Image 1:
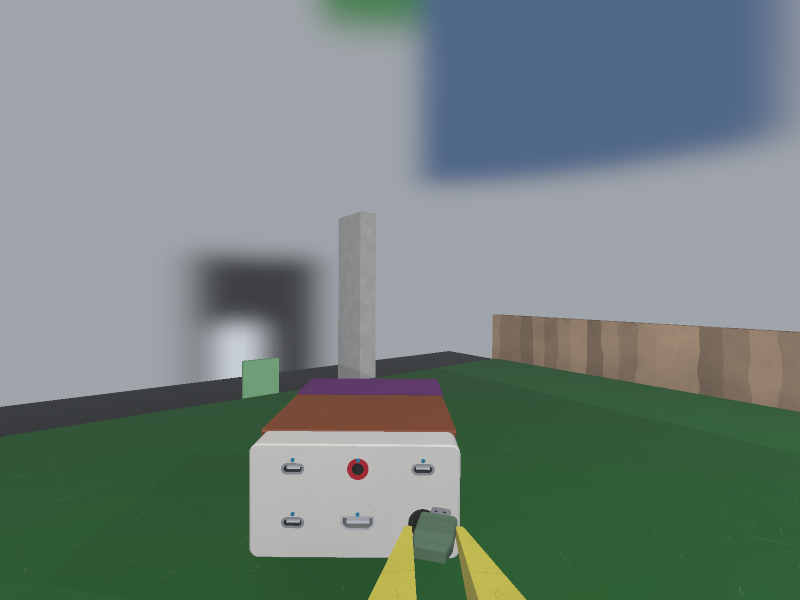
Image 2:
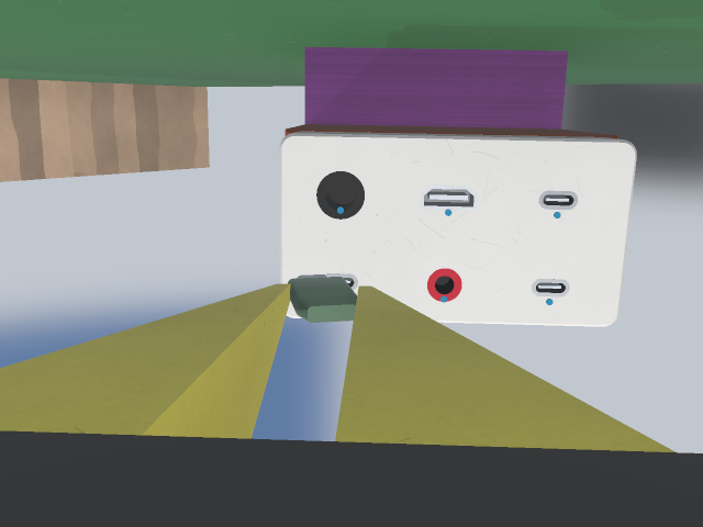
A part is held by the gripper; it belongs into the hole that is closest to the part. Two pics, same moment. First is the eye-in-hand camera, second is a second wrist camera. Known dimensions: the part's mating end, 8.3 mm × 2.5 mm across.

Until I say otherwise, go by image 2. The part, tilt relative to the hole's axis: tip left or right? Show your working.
Tip at (311, 279)
20 mm back along its center line: (325, 301)
If it were straight, that would be at (304, 299)
The difference has a component of 20.9 px right
At about 4.16 px/mm, that's 20.9 / 4.16 = 5.0 mm
Its back end leans asin(5.0 / 20) = 14° that way, so its tip points left
Final answer: left
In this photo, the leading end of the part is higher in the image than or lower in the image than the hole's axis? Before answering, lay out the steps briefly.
Tip at (311, 279), hole at (339, 282)
Gap along the axis ≈ 22.4 mm
Pushed straight in, it lands at (318, 260)
Its miss has a component of 21.7 px up in the image
Scale that way ≈ 3.22 px/mm
Offset = 21.7 / 3.22 = 6.7 mm
Final answer: higher
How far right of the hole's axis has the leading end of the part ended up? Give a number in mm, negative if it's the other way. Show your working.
Tip at (311, 279), hole at (339, 282)
Gap along the axis ≈ 22.4 mm
Pushed straight in, it lands at (318, 260)
Its miss has a component of 20.9 px left
Scale that way ≈ 3.31 px/mm
Offset = 20.9 / 3.31 = 6.3 mm
Final answer: -6.3
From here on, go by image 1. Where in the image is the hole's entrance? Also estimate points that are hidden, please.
(423, 469)
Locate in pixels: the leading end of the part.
(441, 510)
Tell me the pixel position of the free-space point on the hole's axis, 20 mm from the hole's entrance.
(425, 491)
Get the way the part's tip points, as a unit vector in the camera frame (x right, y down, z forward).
[0.25, 0.01, 0.97]
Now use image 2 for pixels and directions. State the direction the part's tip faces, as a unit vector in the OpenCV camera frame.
[-0.22, -0.25, 0.94]
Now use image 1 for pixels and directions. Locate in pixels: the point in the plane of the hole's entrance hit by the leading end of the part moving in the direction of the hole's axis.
(436, 483)
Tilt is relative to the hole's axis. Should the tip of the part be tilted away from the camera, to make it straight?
No
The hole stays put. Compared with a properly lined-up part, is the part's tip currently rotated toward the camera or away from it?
The tip is rotated 4° away from the camera.
